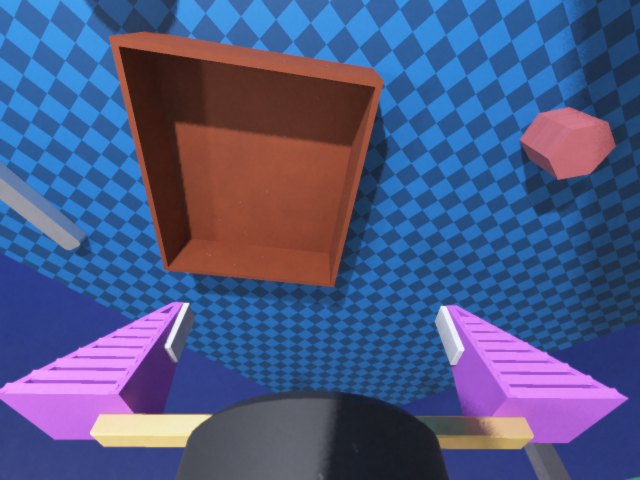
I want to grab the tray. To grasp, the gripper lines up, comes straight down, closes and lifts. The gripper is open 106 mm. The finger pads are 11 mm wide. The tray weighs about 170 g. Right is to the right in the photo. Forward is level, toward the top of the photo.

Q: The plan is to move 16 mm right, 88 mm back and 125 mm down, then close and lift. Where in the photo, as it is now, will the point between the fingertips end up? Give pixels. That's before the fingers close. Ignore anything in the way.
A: (334, 266)

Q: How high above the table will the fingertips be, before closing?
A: 32 mm

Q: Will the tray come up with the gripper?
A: No

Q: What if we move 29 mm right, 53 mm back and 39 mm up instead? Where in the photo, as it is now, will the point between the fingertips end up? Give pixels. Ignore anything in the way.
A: (381, 461)

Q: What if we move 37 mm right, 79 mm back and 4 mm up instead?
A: (380, 404)

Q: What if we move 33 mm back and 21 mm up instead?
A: (315, 397)

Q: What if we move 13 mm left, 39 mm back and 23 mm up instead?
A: (286, 408)

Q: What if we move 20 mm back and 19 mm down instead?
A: (315, 308)

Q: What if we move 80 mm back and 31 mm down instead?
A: (317, 351)

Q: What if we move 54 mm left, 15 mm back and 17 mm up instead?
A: (187, 368)

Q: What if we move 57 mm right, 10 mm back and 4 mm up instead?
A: (445, 333)
